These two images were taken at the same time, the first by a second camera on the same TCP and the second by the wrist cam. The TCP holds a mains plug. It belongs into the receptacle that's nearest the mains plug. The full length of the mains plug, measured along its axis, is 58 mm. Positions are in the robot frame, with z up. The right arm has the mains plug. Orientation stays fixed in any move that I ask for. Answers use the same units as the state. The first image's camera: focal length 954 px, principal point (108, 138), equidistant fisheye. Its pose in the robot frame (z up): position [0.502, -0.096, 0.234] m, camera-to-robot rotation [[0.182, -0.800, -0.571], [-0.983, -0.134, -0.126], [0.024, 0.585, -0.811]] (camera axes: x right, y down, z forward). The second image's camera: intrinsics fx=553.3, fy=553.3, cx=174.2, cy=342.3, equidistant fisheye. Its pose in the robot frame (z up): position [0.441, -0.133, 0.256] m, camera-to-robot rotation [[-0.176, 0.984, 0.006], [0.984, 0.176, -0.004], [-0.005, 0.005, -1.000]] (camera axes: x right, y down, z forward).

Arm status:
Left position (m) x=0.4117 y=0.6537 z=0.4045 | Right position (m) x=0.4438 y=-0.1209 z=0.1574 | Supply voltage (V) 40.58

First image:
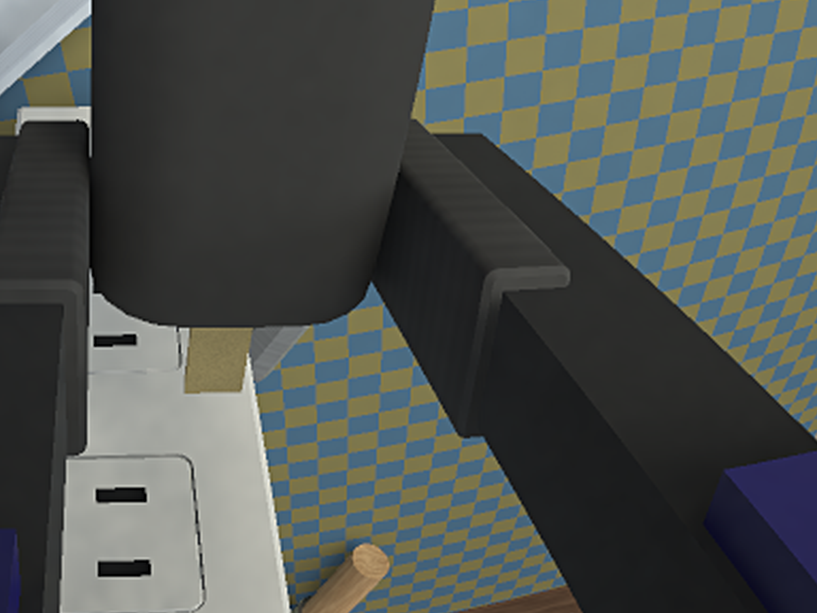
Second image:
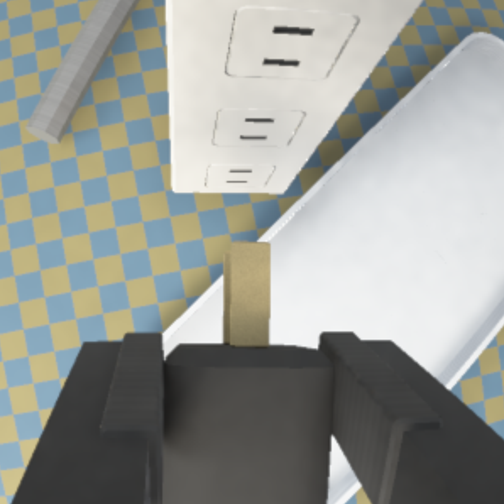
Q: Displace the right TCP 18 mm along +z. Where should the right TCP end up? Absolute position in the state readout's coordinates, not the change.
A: x=0.4438 y=-0.1209 z=0.1754
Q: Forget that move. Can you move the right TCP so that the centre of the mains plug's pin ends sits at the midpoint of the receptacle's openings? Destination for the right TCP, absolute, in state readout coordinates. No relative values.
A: x=0.4032 y=-0.1189 z=0.1580
